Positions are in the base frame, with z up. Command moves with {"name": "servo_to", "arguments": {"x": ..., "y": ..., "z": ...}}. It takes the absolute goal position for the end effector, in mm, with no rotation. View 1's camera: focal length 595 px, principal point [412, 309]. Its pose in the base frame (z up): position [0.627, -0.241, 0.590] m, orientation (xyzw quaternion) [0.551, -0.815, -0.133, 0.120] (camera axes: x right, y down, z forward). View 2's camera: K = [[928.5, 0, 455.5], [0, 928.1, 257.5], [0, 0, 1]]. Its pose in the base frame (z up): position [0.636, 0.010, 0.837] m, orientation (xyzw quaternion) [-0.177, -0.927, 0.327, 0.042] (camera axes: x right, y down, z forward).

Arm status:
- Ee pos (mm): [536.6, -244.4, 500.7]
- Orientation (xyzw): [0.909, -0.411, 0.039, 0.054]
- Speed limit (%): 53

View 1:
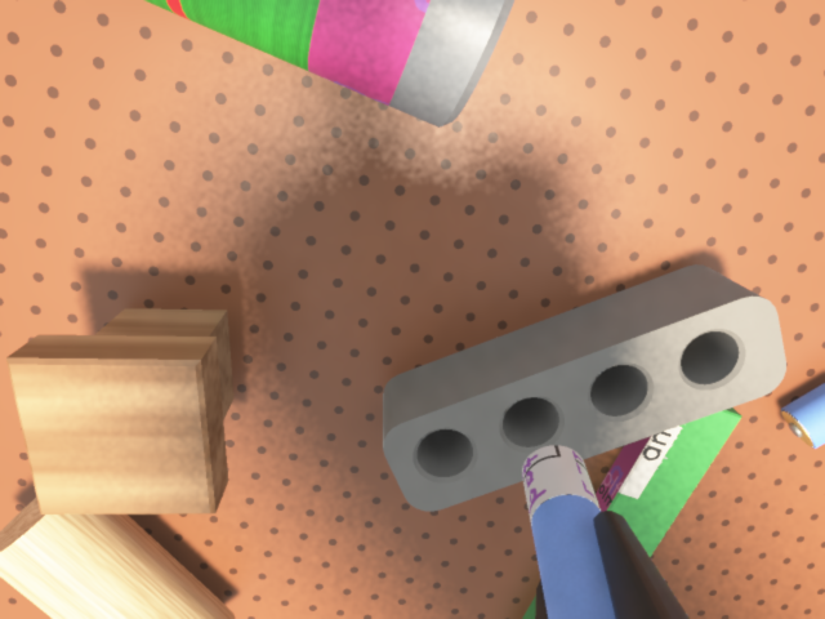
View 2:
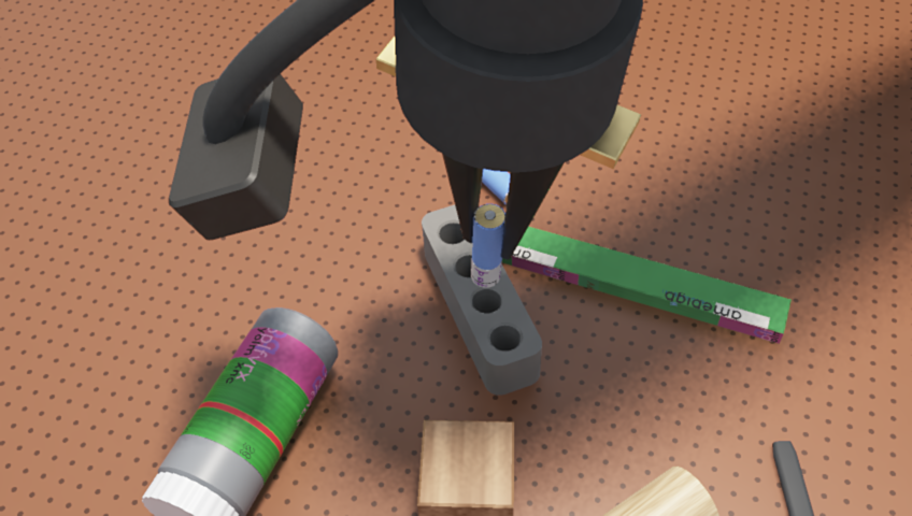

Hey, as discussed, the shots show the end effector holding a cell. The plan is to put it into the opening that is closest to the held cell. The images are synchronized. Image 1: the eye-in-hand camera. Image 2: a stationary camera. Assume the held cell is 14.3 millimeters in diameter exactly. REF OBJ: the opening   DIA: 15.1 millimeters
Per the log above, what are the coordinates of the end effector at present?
[536.6, -244.4, 500.7]
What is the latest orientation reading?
[0.909, -0.411, 0.039, 0.054]
